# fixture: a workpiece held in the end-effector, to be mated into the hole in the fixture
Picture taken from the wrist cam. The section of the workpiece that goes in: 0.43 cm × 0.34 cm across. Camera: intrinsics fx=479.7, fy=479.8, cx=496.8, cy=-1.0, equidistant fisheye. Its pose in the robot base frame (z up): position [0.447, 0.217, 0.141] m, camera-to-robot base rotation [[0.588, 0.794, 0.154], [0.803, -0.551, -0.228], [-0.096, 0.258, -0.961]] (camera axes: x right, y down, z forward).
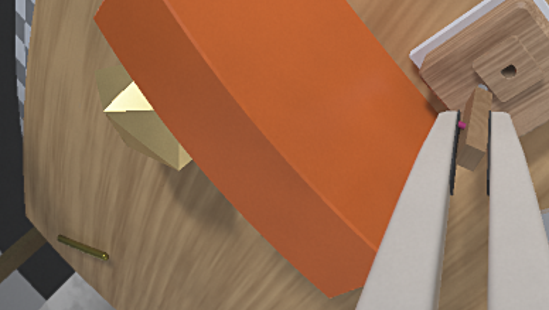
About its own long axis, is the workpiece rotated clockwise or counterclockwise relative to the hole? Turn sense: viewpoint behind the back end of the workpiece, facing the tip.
Counterclockwise
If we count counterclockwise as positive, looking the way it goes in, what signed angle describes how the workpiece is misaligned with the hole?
26.1°
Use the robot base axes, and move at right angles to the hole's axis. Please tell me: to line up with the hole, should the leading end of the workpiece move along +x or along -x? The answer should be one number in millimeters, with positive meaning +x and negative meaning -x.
0.0
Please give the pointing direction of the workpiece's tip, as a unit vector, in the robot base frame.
[-0.08, 0.00, -1.00]
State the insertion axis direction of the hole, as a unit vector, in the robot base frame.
[-0.08, 0.00, -1.00]
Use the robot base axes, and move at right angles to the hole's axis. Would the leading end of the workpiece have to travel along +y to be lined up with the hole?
Yes
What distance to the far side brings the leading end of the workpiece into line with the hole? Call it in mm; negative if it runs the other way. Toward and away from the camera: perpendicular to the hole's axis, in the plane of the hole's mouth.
-6.7
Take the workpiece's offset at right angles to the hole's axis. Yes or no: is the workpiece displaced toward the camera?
No
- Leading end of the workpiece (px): x=480, y=90
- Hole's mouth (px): x=508, y=71
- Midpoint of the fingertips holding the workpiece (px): x=474, y=117
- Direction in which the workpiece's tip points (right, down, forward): [0.05, -0.32, 0.95]
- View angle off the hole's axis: 27.4°
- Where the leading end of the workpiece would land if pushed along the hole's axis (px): x=480, y=88
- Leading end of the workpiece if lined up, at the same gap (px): x=508, y=72
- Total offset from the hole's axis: 10.0 mm
